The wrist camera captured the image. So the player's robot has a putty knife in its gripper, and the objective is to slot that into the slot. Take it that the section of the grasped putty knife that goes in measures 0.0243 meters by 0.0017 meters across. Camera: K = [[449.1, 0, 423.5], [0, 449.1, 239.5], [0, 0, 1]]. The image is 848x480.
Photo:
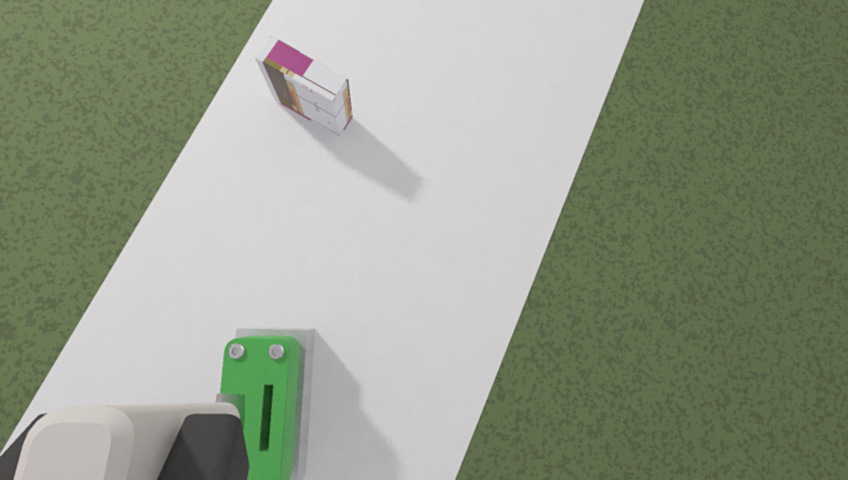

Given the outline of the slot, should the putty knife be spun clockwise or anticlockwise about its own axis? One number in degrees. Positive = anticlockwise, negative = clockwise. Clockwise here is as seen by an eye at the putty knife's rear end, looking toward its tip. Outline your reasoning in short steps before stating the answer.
Across its tip, its midline runs from [240, 442] to [243, 418]
Matched to the slot, that would run from [240, 442] to [243, 418]
So it's rolled about 0°
So: 0
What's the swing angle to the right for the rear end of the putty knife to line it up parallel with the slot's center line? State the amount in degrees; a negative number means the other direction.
-4
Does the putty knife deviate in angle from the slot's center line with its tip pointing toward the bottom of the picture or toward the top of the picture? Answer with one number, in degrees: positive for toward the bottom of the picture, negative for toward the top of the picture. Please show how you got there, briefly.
Tip at [242, 430]
50 mm back along its center line: [202, 442]
If it were straight, that would be at [184, 478]
The difference has a component of 34.7 px toward the top of the picture
At about 4.19 px/mm, that's 34.7 / 4.19 = 8.3 mm
Its rear end leans asin(8.3 / 50) = 10° that way, so its tip points toward the bottom of the picture
So: 10
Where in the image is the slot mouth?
[266, 417]
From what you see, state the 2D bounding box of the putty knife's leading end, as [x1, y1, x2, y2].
[239, 418, 245, 442]
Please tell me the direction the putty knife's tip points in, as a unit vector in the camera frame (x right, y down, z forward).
[-0.17, 0.33, 0.93]
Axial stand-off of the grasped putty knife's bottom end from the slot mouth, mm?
23.8 mm
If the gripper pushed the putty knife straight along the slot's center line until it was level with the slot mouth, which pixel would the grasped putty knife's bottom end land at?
[259, 416]
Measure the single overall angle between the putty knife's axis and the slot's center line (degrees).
10°
